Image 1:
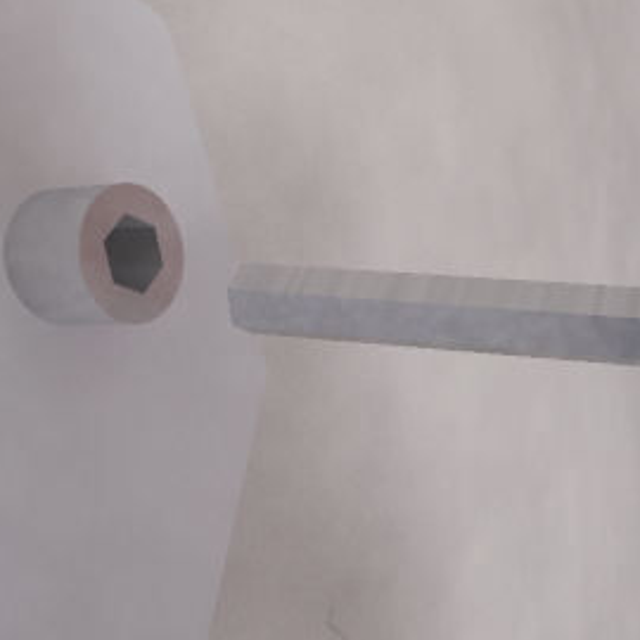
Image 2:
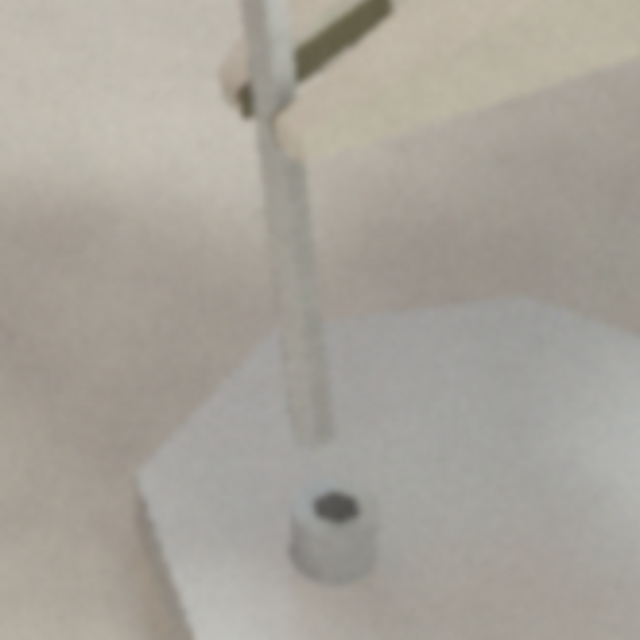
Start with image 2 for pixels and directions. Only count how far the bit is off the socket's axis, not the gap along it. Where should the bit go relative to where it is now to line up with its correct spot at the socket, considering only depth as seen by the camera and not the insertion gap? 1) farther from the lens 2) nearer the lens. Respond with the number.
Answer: 2

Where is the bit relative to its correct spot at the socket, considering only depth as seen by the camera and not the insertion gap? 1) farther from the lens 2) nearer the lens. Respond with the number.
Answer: 1

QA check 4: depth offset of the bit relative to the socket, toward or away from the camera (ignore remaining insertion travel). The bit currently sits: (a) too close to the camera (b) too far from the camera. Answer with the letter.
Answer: b

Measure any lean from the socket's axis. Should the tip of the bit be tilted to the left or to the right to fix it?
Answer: The tip should be tilted to the left.

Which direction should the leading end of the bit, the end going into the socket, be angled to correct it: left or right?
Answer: left

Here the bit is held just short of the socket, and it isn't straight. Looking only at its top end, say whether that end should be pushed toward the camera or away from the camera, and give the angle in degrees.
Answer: Toward the camera, 5°

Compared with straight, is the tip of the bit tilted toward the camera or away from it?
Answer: The tip is tilted 5° toward the camera.

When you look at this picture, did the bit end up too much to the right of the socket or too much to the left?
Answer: left

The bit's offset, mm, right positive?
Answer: -3 mm

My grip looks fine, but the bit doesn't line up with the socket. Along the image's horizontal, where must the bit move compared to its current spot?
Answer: To the right of it.
